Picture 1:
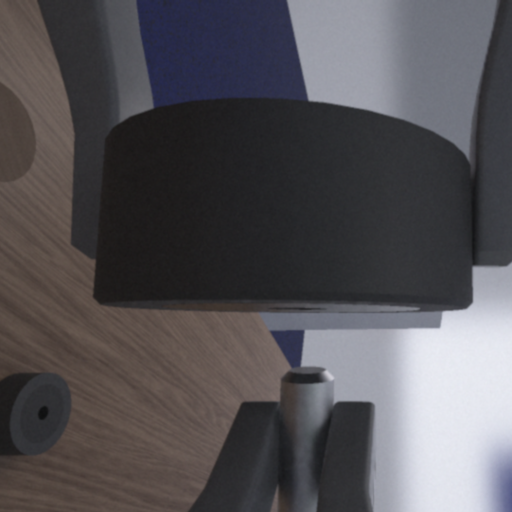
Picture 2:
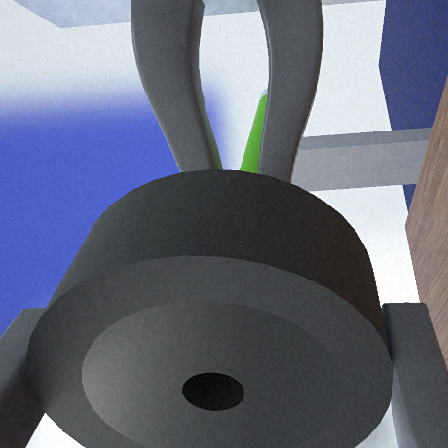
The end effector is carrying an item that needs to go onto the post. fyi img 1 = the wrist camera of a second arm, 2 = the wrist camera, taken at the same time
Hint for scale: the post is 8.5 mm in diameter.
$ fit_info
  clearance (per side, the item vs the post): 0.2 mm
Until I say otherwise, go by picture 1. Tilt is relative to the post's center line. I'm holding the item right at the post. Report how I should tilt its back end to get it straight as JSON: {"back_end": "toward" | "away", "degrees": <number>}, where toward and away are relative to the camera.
{"back_end": "toward", "degrees": 6}
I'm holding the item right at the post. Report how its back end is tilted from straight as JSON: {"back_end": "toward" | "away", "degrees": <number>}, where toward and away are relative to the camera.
{"back_end": "away", "degrees": 6}
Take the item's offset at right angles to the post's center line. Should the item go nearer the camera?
No
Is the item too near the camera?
Yes
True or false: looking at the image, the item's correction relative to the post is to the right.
True
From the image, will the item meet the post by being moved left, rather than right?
No
